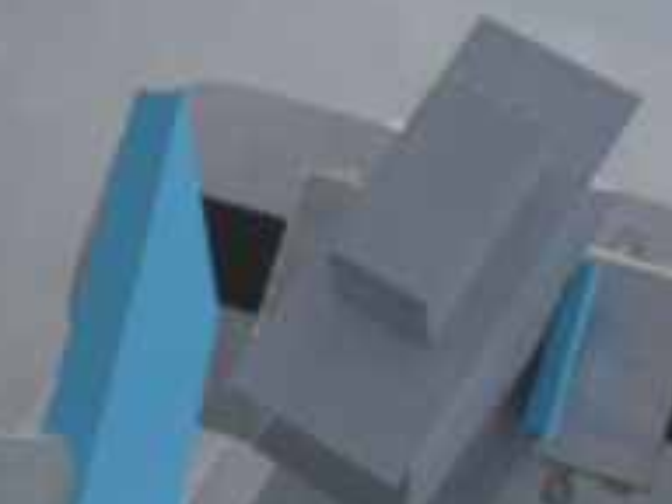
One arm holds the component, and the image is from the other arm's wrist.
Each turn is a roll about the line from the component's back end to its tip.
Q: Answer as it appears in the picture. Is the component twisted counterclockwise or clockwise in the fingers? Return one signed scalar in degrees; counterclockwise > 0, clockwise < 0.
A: -14.0
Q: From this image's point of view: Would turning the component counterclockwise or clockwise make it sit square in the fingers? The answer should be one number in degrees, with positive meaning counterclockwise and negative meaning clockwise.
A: 14.0
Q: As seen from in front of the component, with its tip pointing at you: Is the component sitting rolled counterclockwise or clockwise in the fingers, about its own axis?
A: Clockwise
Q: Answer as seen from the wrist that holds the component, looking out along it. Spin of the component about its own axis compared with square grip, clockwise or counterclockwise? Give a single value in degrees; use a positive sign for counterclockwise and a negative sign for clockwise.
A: 14.0
